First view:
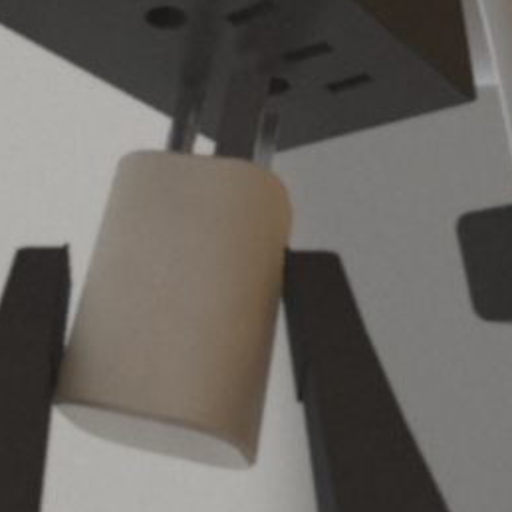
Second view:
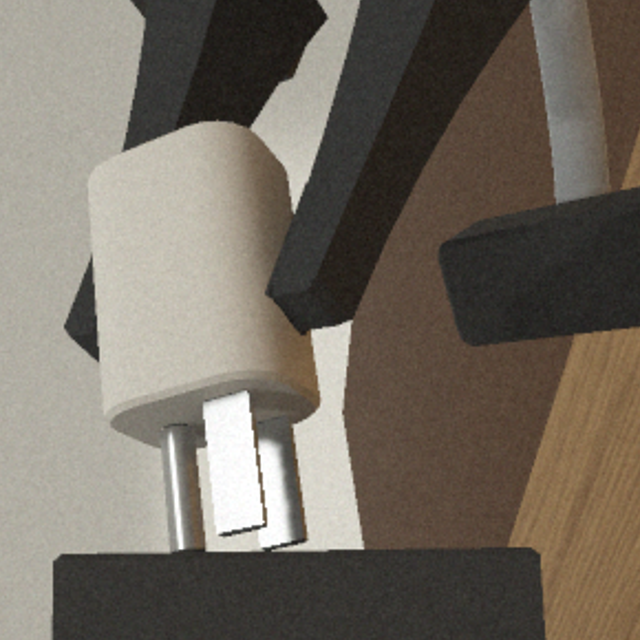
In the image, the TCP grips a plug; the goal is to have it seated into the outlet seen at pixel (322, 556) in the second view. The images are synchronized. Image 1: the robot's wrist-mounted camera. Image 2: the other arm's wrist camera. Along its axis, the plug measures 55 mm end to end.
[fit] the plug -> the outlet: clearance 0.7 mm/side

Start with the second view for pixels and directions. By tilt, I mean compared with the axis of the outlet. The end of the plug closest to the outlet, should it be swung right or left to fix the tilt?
It should be swung left.
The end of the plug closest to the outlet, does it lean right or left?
It leans right.
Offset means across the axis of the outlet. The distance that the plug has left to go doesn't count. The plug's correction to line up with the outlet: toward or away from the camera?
Toward
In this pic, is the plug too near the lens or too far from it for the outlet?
Too far
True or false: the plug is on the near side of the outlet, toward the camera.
False
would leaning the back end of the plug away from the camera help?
no
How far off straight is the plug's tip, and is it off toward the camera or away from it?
9°, toward the camera
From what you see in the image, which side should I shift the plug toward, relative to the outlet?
The right
